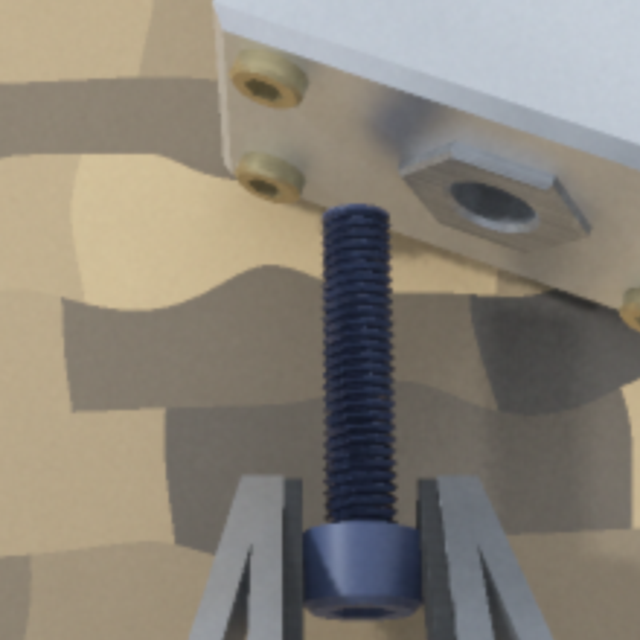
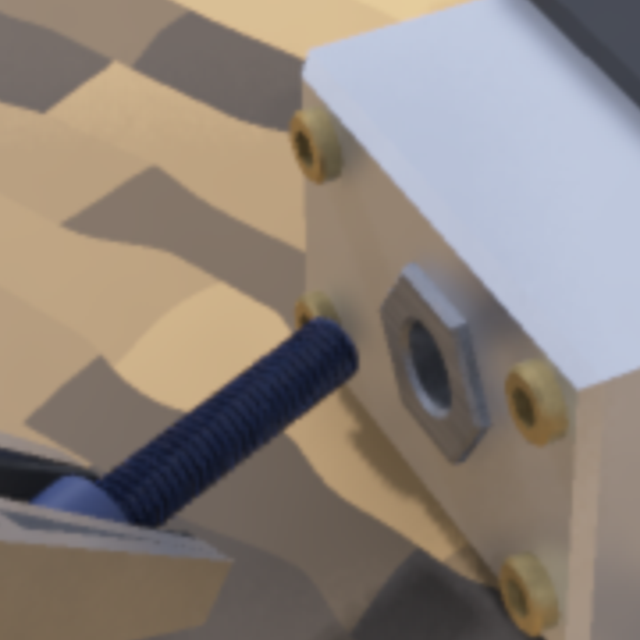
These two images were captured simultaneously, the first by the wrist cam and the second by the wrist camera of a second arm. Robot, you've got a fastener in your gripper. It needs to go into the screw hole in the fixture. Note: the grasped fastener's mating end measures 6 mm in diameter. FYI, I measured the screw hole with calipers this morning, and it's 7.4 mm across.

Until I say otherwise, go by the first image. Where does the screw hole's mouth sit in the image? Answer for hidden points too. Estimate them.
(490, 207)
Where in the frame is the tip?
(355, 215)
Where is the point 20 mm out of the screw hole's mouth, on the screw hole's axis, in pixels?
(411, 430)
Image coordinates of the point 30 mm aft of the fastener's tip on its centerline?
(362, 577)
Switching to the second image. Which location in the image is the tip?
(334, 346)
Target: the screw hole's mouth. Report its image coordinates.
(425, 367)
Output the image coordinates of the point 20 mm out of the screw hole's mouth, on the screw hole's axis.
(193, 450)
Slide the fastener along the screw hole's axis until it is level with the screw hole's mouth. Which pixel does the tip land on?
(363, 336)
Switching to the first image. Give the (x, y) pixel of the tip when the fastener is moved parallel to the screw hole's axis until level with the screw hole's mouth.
(366, 188)
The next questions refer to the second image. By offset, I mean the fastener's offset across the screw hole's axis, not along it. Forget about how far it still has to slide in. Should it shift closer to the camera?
Yes
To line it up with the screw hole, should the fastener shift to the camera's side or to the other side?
the camera's side
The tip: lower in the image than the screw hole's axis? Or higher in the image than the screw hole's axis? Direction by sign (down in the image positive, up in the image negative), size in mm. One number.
-4.0
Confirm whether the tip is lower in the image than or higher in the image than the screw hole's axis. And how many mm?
higher, 4.0 mm
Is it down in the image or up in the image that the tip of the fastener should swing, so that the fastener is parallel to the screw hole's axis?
down
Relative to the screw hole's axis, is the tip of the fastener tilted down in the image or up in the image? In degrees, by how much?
up, 15.5°
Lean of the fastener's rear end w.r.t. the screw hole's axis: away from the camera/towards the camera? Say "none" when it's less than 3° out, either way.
towards
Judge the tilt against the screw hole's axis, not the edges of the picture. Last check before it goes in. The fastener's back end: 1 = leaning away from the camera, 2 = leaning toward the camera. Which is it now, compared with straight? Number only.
2
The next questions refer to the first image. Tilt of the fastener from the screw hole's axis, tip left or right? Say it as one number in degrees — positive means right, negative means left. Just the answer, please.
-20.8
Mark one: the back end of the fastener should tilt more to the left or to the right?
left
